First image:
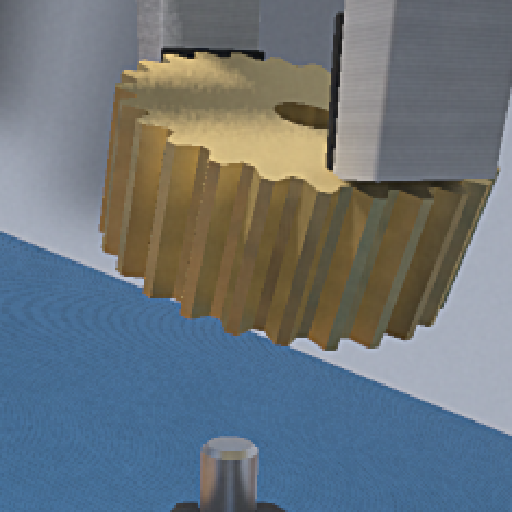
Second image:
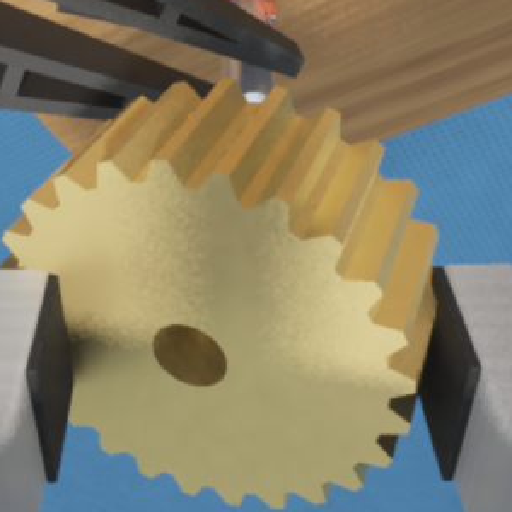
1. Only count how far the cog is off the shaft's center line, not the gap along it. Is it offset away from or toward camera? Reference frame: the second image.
Away
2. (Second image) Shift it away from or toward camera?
Toward
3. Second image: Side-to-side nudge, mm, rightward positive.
3 mm
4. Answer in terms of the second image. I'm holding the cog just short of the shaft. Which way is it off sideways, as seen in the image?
Left.
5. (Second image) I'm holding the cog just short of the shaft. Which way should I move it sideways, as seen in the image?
Right.
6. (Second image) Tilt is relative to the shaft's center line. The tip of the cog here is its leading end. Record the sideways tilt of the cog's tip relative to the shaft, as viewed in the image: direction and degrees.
Right, 21°
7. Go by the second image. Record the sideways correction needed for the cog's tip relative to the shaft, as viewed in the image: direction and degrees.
Left, 21°
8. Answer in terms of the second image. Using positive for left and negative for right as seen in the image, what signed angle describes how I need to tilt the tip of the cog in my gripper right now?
21°
